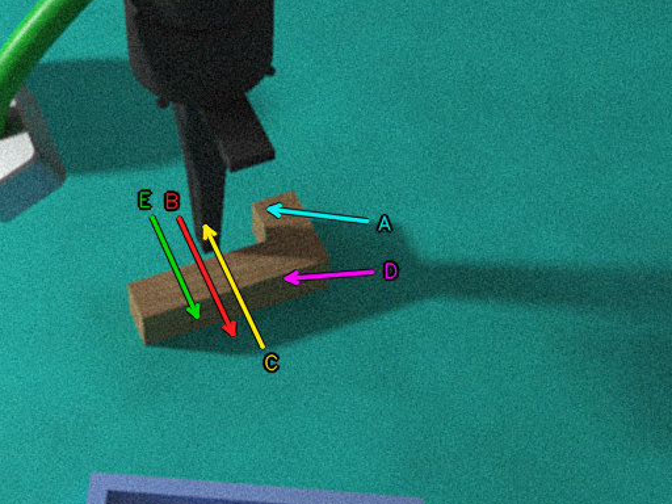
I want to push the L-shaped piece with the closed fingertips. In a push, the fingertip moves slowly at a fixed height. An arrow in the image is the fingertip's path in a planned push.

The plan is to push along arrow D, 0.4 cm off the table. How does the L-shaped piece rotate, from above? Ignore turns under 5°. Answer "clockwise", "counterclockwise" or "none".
none
